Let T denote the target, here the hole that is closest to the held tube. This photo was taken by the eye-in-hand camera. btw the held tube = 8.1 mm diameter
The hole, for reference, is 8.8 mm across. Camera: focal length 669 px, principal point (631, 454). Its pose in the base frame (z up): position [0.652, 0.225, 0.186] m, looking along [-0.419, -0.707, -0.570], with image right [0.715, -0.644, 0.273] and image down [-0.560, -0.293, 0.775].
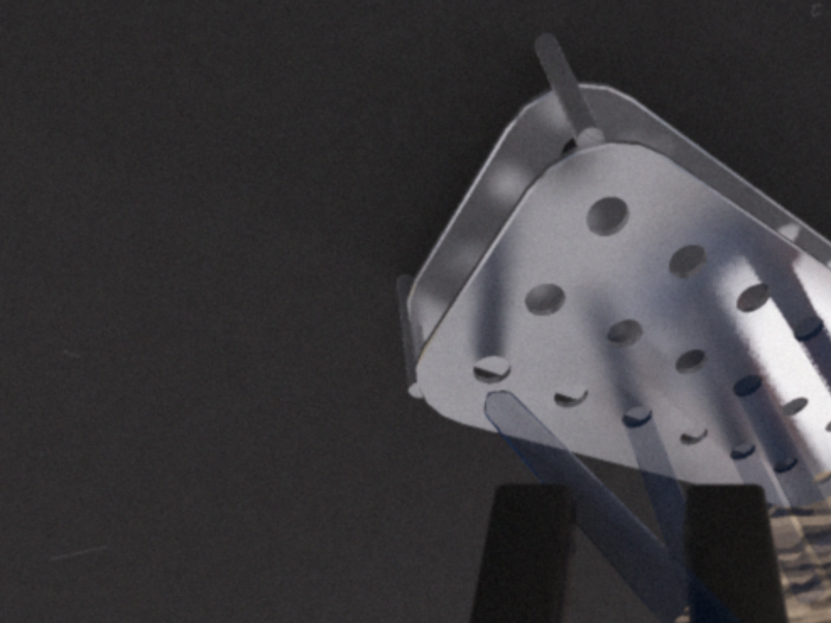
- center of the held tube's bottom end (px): (490, 395)
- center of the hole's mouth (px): (492, 370)
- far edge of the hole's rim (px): (494, 383)
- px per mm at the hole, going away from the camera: 3.1
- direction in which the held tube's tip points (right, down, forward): [-0.50, -0.43, 0.75]
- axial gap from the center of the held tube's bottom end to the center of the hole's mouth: 2.8 mm
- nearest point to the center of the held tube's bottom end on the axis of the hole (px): (493, 379)
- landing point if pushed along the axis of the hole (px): (488, 386)
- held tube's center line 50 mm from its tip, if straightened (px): (530, 584)
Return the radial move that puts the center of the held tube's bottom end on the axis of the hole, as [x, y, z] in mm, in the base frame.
[4.7, 2.6, 0.0]
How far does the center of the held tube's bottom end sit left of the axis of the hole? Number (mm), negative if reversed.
1.6
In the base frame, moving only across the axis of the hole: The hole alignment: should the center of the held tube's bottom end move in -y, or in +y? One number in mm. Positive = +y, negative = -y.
2.6
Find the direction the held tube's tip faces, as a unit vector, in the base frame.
[-0.43, -0.09, -0.90]
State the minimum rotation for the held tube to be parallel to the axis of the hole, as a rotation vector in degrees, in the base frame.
[5, -25, 0]
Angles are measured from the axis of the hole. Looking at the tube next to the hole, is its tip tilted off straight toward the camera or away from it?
Its tip is tilted off away from the camera.
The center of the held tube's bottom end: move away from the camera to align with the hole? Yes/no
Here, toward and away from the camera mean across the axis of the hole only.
no
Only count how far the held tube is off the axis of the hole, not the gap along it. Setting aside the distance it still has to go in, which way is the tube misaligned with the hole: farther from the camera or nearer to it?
Farther
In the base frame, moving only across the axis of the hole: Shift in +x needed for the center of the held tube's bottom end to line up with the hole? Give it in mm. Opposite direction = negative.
4.7
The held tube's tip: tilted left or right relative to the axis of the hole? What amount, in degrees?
left, 15 degrees
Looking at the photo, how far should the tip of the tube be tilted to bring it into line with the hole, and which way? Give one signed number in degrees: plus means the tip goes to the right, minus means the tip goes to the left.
15°
